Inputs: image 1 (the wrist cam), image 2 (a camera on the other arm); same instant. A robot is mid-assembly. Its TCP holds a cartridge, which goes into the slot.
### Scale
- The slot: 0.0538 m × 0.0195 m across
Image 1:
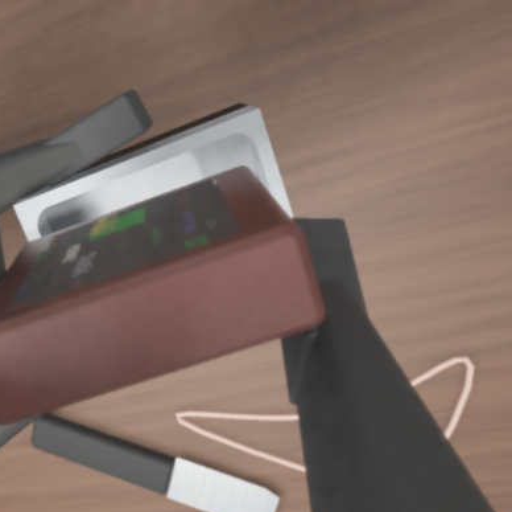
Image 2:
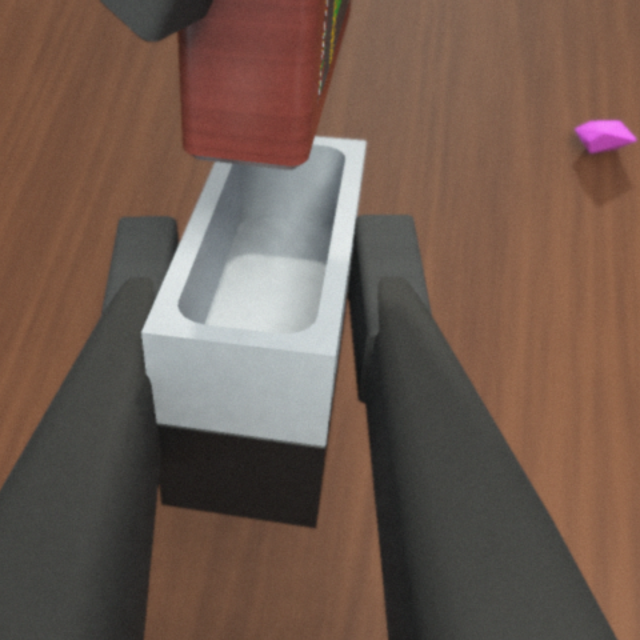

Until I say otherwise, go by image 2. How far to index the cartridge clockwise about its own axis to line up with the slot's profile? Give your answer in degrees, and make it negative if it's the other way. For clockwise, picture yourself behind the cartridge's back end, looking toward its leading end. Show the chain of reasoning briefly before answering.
Across its leading end, its midline runs from [234, 74] to [322, 83]
Matched to the slot, that would run from [233, 75] to [322, 83]
So it's rolled about 1° clockwise
Final answer: -1
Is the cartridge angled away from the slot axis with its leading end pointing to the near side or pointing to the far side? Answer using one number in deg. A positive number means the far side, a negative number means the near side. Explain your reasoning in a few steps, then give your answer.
Leading end at [277, 79]
10 mm back along its center line: [281, 2]
If it were straight, that would be at [280, 1]
The difference has a component of 0.6 px to the near side
At about 2.65 px/mm, that's 0.6 / 2.65 = 0.2 mm
Its back end leans asin(0.2 / 10) = 1° that way, so its leading end points to the far side
Final answer: 1
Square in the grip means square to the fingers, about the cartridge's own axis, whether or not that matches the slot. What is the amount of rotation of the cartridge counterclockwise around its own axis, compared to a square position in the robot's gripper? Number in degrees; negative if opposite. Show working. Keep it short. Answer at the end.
Across its leading end, its midline runs from [234, 74] to [322, 83]
Square in the fingers, that would run from [240, 68] to [317, 90]
So it's rolled about 21° counterclockwise
Final answer: 21
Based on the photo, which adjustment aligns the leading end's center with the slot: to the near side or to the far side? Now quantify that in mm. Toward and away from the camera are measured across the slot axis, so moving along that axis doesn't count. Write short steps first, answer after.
Leading end at [277, 79], slot at [272, 221]
Gap along the axis ≈ 24.0 mm
Pushed straight in, it lands at [273, 229]
Its miss has a component of 8.8 px to the near side
Scale that way ≈ 3.48 px/mm
Offset = 8.8 / 3.48 = 2.5 mm
Final answer: 2.5 mm to the far side
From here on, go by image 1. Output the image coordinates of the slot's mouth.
[153, 211]
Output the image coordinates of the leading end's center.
[143, 237]
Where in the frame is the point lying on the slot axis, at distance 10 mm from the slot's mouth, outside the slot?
[153, 218]
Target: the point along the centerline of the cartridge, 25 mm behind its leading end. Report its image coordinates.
[141, 268]
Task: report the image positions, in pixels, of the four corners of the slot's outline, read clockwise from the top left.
[31, 213], [250, 127], [276, 208], [63, 288]
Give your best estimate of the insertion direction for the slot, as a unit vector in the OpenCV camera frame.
[0.03, -0.34, 0.94]
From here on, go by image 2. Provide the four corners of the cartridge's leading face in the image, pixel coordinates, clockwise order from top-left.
[264, 13], [341, 20], [295, 171], [191, 159]
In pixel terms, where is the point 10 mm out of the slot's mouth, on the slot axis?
[273, 163]
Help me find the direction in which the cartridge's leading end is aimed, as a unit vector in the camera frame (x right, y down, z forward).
[-0.01, 0.72, 0.69]
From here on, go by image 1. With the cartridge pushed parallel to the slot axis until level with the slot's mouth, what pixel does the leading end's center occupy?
[143, 217]
